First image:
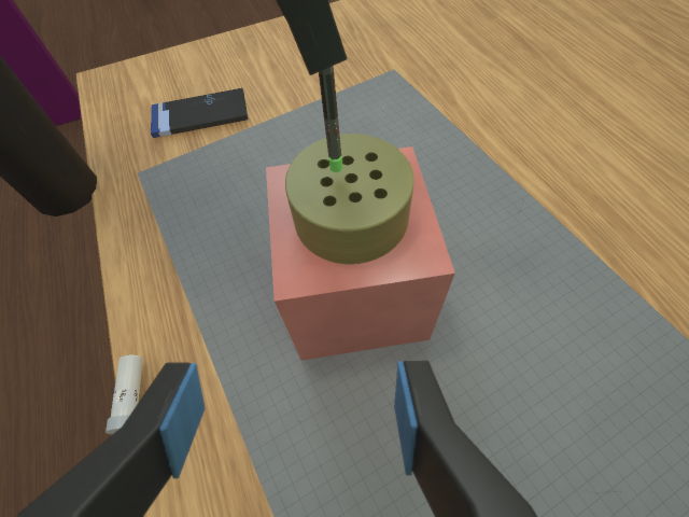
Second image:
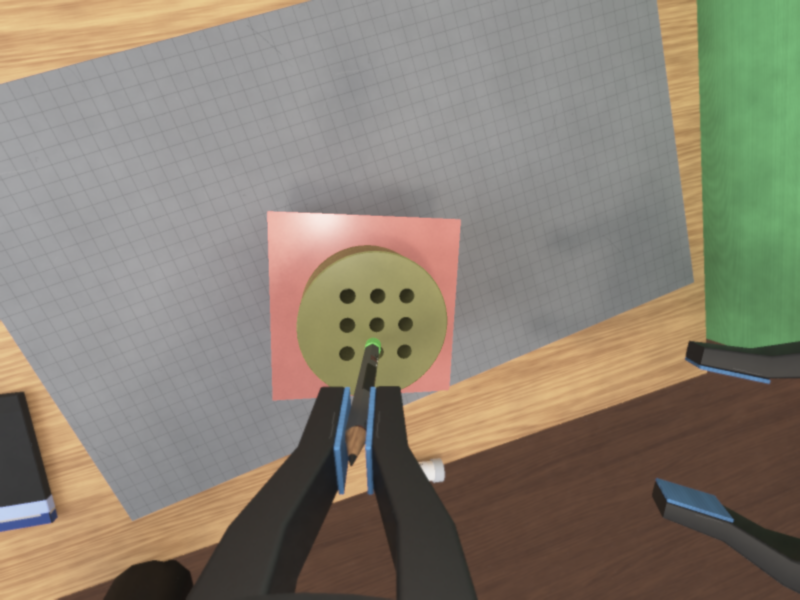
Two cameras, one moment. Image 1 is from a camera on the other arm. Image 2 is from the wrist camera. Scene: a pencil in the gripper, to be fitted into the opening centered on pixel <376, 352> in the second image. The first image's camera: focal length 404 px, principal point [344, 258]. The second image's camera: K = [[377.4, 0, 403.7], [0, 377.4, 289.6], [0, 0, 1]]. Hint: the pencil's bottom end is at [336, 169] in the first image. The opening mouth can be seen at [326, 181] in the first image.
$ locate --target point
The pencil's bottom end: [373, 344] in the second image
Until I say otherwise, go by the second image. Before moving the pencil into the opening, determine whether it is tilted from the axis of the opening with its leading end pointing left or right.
right
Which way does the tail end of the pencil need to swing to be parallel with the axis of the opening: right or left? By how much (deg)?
10° right
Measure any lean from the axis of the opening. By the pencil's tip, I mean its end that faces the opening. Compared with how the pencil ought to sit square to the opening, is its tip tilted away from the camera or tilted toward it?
Away from the camera
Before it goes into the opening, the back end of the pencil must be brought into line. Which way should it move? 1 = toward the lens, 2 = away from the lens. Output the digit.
2
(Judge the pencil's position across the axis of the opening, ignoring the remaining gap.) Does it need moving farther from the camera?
Yes.
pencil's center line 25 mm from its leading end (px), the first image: [332, 134]
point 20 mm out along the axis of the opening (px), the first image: [323, 159]
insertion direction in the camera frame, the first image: [0.05, 0.52, 0.85]
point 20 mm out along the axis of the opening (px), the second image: [381, 366]
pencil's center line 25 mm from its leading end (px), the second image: [370, 362]
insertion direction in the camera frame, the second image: [-0.21, -0.19, 0.96]
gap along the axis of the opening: 7 mm
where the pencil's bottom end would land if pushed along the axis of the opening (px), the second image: [371, 340]
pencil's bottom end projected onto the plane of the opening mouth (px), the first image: [337, 177]
